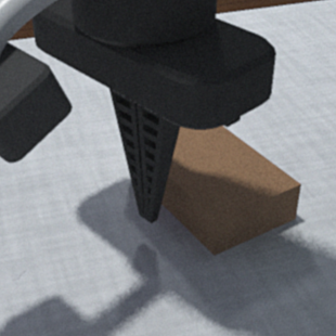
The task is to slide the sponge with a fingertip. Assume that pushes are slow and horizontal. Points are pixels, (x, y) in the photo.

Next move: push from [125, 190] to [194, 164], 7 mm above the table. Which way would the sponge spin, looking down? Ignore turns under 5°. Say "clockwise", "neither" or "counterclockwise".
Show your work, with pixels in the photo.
In the photo, it goes mostly right.
The center of mass is at [210, 178]. Projected to the push's height, it's at [210, 186].
The push's line passes above the center of mass.
Pushing right, above the center of mass, turns it clockwise.
Answer: clockwise
